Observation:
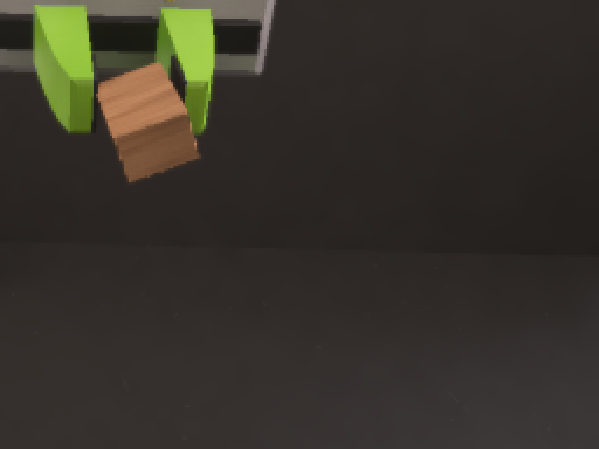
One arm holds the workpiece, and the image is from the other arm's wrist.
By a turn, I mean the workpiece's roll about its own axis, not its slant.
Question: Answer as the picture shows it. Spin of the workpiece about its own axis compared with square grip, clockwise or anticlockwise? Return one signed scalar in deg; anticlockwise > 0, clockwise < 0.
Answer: 20
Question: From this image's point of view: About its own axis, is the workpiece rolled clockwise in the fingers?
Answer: No
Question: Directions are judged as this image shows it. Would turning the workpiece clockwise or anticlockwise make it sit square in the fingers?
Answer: Clockwise
